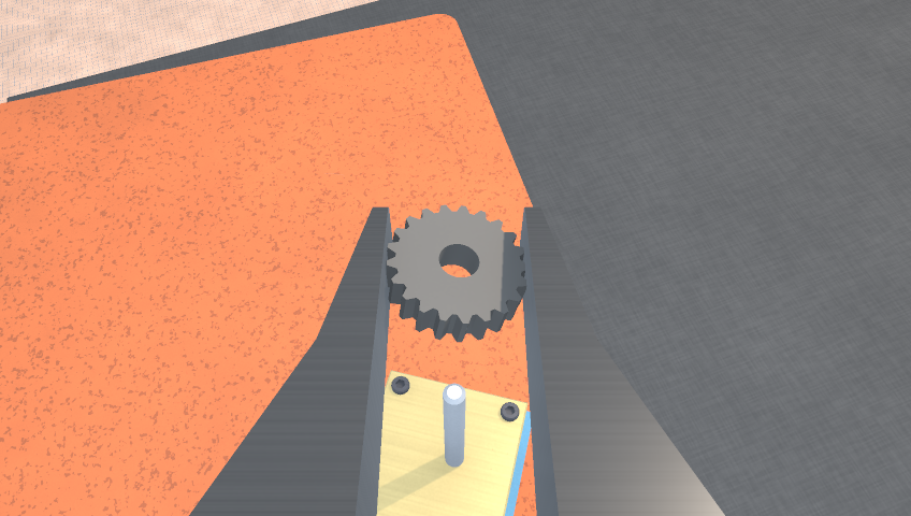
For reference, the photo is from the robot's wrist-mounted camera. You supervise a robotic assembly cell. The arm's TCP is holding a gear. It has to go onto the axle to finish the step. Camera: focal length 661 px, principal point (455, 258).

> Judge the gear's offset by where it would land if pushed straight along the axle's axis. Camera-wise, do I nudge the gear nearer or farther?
nearer

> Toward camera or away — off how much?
2 mm away from the camera.

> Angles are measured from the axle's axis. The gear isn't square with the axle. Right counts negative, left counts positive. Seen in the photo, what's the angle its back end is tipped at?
-9°
